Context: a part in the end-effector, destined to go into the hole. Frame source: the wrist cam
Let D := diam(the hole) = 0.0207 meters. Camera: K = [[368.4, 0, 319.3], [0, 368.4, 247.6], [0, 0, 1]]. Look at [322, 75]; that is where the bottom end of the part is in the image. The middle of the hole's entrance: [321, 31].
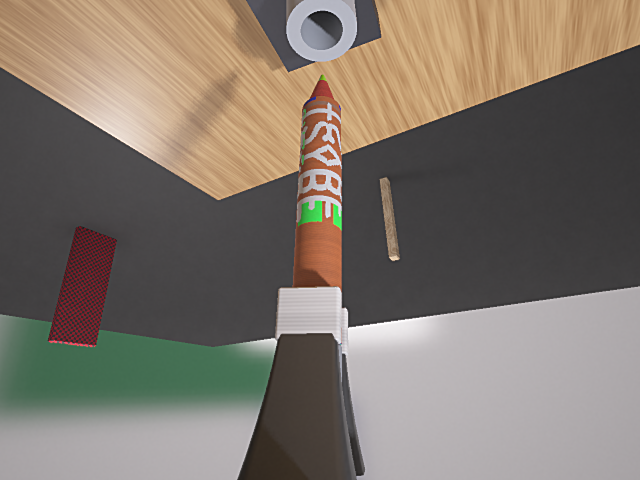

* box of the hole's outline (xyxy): [300, 10, 342, 50]
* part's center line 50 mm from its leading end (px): [320, 164]
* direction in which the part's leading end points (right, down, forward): [0.02, -0.91, 0.41]
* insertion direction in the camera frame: [-0.04, -0.92, 0.39]
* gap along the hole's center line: 28.3 mm
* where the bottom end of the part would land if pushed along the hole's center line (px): [320, 33]
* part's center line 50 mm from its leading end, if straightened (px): [327, 165]
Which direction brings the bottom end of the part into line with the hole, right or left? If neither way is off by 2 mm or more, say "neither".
neither
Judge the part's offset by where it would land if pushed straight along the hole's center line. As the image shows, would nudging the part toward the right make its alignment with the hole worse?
No
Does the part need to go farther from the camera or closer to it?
Closer to the camera, by 1.2 mm.
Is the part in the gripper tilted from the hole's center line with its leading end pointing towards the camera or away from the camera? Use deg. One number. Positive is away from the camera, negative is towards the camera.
1
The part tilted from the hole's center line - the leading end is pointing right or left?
right
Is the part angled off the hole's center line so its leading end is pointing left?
no
